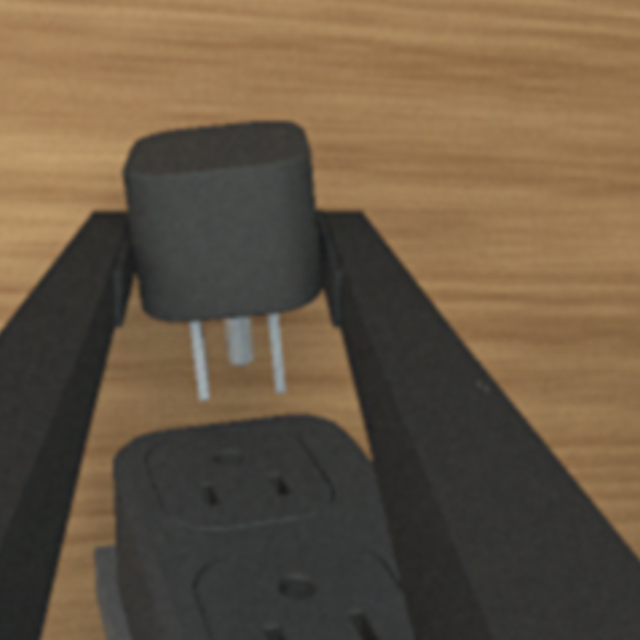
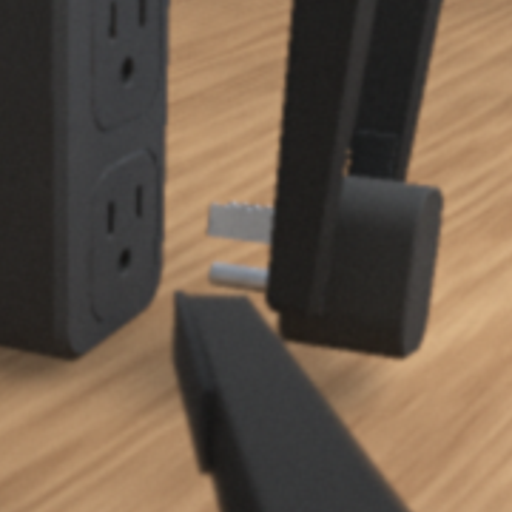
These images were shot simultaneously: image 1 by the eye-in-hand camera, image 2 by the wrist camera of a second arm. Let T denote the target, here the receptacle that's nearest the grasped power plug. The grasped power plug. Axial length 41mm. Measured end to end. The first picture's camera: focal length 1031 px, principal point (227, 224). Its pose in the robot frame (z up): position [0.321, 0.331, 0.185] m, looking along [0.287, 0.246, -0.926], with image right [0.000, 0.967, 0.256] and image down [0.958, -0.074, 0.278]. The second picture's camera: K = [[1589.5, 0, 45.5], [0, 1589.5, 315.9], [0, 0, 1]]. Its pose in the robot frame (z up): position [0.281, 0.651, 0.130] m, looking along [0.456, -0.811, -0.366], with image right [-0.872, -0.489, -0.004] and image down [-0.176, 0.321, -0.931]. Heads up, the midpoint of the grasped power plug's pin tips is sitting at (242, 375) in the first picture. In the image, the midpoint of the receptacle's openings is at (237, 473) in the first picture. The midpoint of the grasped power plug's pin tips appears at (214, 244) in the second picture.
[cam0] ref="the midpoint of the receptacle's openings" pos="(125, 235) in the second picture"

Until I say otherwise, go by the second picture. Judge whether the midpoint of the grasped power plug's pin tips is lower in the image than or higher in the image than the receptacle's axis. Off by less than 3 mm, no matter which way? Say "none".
none
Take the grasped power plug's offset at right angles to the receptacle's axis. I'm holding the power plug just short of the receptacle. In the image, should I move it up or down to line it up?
down
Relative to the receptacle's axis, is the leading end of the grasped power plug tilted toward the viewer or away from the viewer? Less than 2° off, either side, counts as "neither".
Toward
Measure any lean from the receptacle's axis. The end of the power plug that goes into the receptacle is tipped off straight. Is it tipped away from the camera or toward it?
toward
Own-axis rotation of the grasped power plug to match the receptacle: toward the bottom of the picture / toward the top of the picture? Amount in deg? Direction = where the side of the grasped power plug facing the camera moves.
15° down
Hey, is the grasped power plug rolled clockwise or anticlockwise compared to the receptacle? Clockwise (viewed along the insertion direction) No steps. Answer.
Clockwise
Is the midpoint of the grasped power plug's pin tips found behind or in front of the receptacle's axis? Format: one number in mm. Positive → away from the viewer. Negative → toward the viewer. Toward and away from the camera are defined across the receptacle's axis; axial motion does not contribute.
-0.9
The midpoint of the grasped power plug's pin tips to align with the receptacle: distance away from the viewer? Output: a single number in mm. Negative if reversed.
0.9
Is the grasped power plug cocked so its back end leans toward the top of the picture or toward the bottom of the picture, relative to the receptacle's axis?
Up
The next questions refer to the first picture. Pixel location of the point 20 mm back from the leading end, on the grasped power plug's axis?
(230, 267)
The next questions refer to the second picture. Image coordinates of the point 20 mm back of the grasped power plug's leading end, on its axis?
(314, 257)
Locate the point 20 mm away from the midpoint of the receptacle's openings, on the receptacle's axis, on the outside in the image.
(215, 250)
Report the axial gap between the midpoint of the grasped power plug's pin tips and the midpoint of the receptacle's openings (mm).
19.9
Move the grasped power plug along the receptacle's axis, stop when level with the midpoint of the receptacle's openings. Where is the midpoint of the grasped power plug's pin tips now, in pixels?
(124, 229)
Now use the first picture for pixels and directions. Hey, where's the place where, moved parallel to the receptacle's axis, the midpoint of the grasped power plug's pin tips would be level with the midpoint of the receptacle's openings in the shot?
(241, 477)
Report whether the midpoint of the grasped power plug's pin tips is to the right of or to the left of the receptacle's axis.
Right
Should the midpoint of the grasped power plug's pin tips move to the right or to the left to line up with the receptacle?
Left
